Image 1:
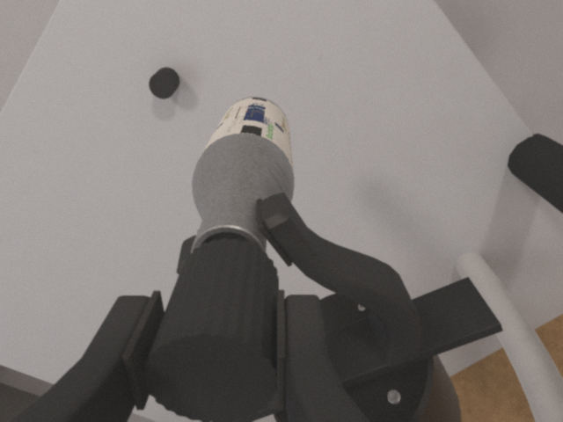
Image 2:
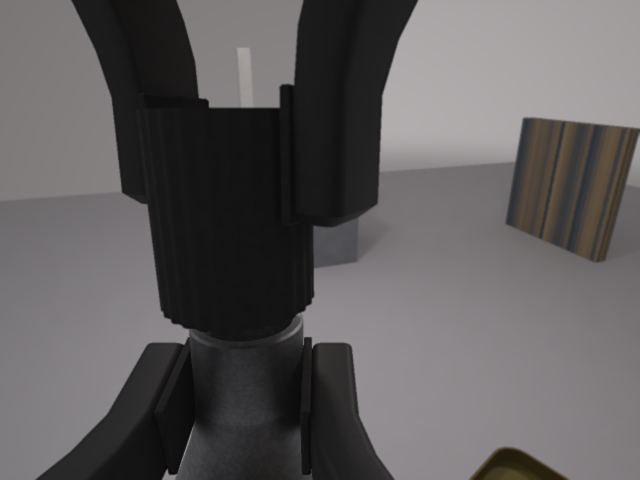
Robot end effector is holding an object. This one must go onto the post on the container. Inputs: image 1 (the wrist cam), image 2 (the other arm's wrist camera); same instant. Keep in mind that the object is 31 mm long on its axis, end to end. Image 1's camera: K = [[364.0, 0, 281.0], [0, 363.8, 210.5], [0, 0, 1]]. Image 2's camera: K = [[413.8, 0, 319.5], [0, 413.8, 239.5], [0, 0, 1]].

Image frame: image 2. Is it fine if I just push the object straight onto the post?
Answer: No. Shift the object 1 mm right and 3 mm to the far side. Then push it straight on.
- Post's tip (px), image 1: [228, 258]
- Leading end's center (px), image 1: [230, 279]
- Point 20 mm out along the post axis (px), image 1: [217, 308]
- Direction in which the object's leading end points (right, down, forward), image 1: [-0.01, -0.48, 0.88]
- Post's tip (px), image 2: [247, 318]
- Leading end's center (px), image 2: [239, 296]
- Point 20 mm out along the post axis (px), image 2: [241, 212]
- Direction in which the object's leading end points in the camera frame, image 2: [0.01, 0.96, 0.28]
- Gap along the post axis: 6 mm
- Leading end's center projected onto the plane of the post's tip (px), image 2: [241, 325]
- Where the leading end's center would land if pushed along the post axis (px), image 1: [232, 266]
